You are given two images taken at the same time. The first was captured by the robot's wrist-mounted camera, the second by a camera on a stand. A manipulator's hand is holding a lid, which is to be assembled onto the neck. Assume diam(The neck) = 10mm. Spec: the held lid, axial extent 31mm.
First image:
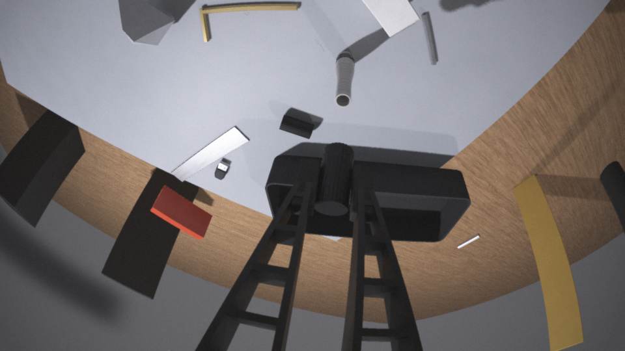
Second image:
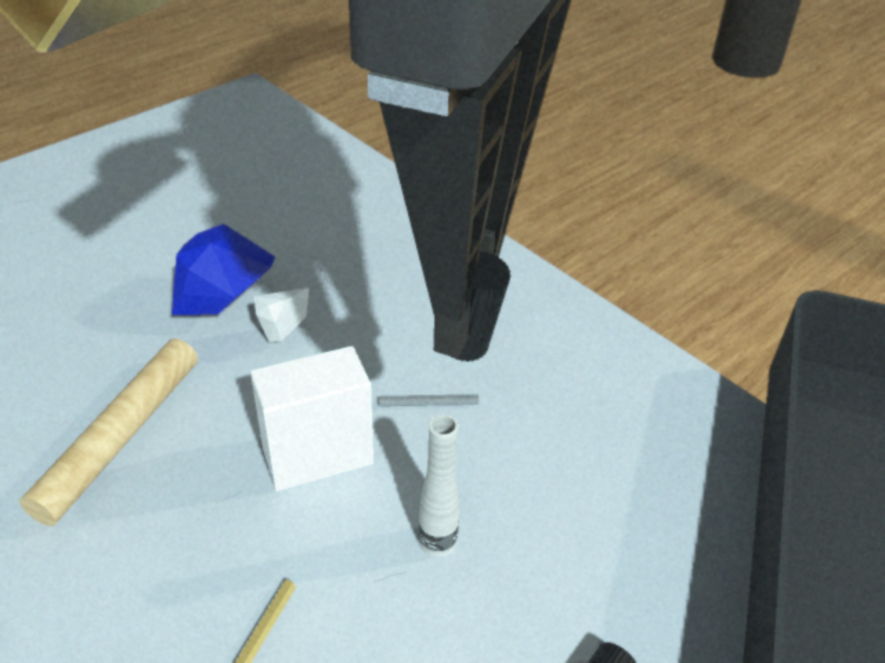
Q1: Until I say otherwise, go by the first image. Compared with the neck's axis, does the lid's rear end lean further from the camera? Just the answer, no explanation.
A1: Yes

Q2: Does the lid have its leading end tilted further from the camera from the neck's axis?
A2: No

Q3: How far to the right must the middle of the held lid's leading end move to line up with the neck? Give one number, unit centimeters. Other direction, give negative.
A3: 0.01

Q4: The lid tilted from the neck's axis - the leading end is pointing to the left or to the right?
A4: Right

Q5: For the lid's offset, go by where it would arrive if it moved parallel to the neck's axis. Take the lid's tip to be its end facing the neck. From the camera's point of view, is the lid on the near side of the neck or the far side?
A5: The far side.

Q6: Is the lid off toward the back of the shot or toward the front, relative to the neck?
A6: Toward the back

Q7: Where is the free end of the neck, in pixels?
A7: [343, 100]

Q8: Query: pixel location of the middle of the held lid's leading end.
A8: [339, 152]

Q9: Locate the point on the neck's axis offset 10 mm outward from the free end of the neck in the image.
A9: [342, 109]

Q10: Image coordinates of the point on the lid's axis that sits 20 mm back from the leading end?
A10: [334, 186]

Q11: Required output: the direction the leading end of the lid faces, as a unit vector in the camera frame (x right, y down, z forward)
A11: [0.18, -0.83, 0.53]

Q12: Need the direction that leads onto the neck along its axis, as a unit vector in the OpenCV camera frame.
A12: [0.14, -0.74, 0.66]

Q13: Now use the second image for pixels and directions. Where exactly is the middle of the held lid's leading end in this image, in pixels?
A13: [464, 342]

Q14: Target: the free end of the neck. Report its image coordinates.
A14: [443, 425]

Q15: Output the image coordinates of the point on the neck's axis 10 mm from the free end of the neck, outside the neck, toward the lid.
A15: [444, 405]

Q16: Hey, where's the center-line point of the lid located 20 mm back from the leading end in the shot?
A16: [476, 298]

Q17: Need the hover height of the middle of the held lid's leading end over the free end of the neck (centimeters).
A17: 4.08 cm

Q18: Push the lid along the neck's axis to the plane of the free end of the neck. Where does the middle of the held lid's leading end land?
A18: [458, 429]

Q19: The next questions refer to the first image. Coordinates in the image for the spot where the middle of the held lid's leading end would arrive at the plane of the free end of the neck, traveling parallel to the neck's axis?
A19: [342, 107]

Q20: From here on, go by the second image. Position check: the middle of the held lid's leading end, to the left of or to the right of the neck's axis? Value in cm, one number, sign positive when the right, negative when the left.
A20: 0.50

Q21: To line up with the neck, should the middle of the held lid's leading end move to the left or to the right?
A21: Left
